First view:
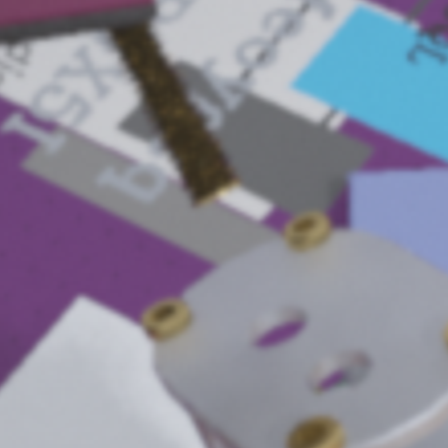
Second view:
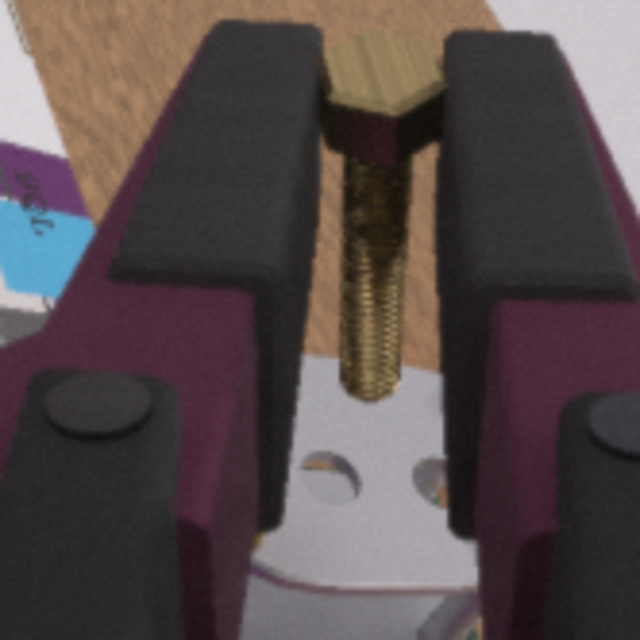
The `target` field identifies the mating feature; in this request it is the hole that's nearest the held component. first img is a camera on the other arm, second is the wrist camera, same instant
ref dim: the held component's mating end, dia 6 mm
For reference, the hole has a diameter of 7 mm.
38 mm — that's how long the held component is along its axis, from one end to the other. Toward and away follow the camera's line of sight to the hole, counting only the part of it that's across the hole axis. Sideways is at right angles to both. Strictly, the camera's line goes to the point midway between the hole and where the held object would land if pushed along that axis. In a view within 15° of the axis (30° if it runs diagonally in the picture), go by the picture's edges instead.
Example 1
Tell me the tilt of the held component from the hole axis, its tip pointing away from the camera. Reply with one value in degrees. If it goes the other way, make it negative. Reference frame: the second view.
12
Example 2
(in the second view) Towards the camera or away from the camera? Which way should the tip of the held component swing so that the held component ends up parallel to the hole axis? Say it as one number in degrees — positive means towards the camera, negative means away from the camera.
12
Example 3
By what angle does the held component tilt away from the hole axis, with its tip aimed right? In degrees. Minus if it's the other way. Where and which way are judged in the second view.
18
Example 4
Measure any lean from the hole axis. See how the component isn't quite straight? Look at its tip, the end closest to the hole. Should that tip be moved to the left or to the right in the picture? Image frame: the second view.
Left
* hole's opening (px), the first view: x=277, y=326
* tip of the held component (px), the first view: x=218, y=195
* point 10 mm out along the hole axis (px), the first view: x=244, y=251
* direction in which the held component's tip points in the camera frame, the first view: [0.44, 0.87, 0.24]
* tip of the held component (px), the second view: x=369, y=380
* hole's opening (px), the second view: x=330, y=477
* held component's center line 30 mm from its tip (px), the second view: x=378, y=148
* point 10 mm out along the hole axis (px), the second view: x=366, y=422
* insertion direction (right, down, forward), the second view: [-0.40, 0.76, 0.51]
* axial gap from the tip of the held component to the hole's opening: 16 mm
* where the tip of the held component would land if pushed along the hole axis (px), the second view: x=311, y=472
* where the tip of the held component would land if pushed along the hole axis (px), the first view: x=271, y=317
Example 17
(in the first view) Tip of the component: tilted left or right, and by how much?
Right by 5°
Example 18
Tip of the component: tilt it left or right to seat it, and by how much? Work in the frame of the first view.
Left by 5°
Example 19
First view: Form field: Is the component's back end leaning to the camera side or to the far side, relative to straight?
The back end leans 21° to the far side.
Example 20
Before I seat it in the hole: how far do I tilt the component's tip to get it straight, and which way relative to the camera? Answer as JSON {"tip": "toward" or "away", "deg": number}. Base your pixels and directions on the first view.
{"tip": "away", "deg": 21}
